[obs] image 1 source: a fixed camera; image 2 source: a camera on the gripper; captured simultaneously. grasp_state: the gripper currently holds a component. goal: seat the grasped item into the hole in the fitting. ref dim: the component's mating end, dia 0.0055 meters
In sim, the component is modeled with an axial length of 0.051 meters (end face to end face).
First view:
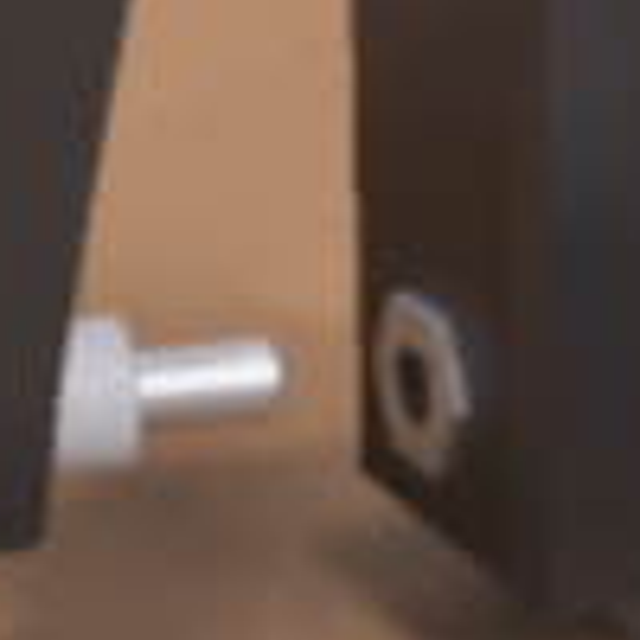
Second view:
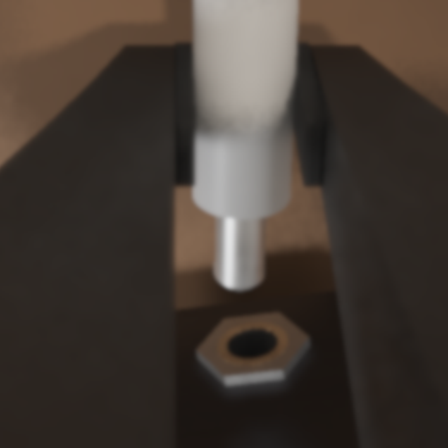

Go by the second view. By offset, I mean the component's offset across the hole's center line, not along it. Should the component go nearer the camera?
No

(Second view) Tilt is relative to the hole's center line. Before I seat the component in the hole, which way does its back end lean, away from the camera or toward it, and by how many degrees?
Toward the camera, by 2 degrees.

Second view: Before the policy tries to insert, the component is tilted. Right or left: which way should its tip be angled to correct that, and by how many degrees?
Right, 9 degrees
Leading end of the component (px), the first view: (277, 378)
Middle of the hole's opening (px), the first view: (413, 386)
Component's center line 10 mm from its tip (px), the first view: (135, 392)
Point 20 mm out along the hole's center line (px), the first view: (146, 435)
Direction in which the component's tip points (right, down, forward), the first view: [0.96, -0.08, 0.27]
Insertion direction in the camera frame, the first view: [0.90, -0.15, 0.41]
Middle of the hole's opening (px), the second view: (252, 343)
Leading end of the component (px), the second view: (239, 280)
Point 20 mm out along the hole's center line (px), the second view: (227, 193)
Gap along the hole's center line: 10 mm
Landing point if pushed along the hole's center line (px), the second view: (252, 356)
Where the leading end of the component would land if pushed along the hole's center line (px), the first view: (413, 354)
